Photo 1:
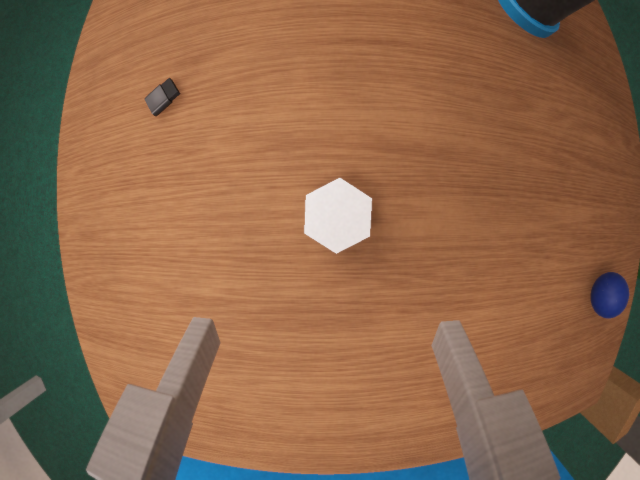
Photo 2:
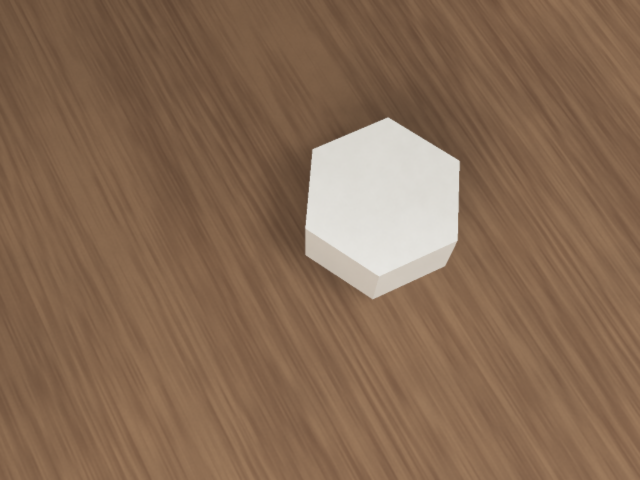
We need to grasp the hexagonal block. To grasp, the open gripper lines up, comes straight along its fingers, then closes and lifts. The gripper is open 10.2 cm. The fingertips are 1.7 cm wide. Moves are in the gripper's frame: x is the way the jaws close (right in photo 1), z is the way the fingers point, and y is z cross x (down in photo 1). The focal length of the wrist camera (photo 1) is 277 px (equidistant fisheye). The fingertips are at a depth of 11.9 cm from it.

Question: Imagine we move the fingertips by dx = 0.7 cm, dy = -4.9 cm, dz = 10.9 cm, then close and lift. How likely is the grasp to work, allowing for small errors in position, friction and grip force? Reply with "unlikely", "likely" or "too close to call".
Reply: unlikely

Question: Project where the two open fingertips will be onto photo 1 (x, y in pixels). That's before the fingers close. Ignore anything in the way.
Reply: (267, 169) and (407, 171)

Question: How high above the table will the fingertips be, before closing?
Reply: 2.8 cm

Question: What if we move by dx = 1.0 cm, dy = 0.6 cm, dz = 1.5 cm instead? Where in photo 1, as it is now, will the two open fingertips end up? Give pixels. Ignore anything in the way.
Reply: (247, 319) and (442, 319)

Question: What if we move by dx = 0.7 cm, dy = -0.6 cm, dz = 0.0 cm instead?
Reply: (228, 323) and (450, 323)
